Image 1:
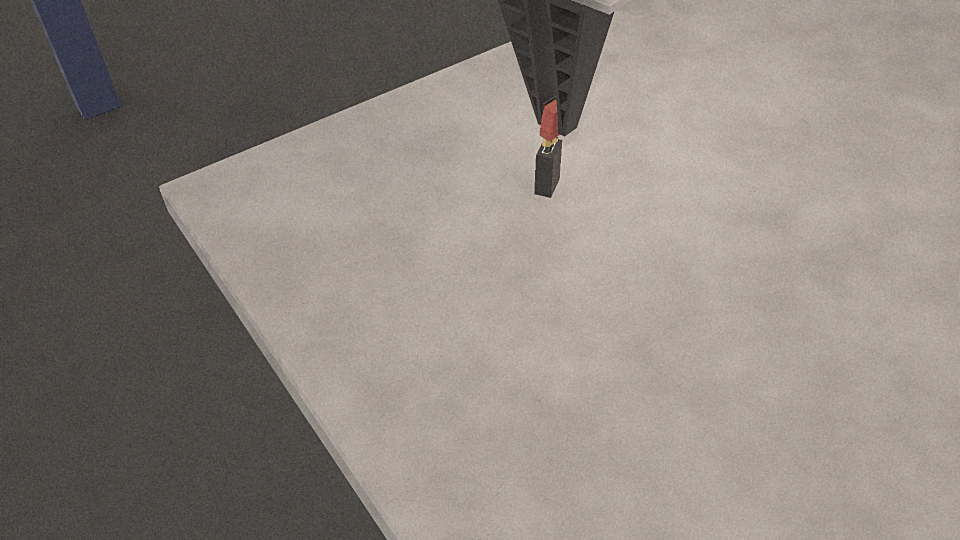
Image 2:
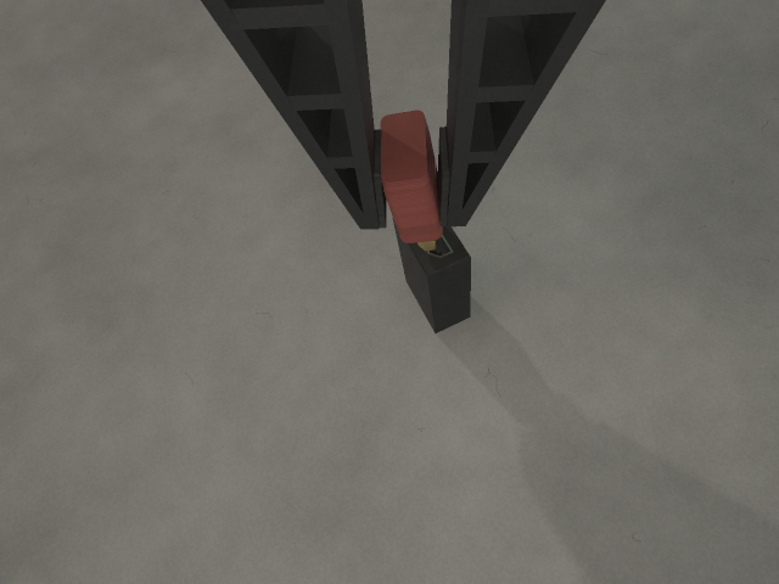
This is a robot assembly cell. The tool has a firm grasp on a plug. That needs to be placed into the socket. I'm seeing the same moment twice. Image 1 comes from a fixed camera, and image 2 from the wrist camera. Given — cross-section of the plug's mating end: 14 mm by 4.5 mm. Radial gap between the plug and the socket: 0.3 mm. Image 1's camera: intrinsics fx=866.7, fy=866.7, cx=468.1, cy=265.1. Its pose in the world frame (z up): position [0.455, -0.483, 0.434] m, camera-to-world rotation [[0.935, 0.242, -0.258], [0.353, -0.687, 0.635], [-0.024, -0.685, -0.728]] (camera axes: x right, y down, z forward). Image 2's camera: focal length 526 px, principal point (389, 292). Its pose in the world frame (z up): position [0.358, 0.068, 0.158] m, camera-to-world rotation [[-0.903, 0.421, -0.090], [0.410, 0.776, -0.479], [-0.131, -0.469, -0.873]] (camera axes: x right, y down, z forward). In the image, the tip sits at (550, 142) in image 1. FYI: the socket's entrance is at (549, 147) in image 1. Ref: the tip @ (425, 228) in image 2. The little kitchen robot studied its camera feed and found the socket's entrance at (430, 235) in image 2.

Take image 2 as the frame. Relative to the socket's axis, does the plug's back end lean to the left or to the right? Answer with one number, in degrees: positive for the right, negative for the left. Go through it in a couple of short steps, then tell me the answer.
Tip at (425, 228)
30 mm back along its center line: (405, 155)
If it were straight, that would be at (416, 149)
The difference has a component of 10.8 px to the left
At about 4.6 px/mm, that's 10.8 / 4.6 = 2.3 mm
Its back end leans asin(2.3 / 30) = 4° that way, so its tip points to the right
So: -4
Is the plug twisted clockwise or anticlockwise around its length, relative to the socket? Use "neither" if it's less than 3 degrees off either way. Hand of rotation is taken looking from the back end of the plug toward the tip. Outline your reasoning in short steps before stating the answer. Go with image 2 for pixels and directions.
Across its tip, its midline runs from (417, 229) to (434, 227)
Matched to the socket, that would run from (418, 232) to (433, 224)
So it's rolled about 24° clockwise
So: clockwise
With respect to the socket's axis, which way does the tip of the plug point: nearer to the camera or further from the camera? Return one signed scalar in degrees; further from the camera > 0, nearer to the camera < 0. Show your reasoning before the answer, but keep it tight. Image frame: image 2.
If it were straight, the plug would be seen about 35° from end-on
It's seen about 33° from end-on
Its back end leans 35 - 33 = 2° nearer to the camera, so its tip points further from the camera
So: 2
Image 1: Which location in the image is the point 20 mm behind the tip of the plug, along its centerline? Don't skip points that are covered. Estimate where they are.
(554, 120)
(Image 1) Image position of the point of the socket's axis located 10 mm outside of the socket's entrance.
(549, 136)
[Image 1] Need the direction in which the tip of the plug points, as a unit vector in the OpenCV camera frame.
[-0.06, 0.67, 0.74]
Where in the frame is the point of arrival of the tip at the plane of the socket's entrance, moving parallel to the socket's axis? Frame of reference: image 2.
(426, 237)
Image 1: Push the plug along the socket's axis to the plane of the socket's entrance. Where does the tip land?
(550, 147)
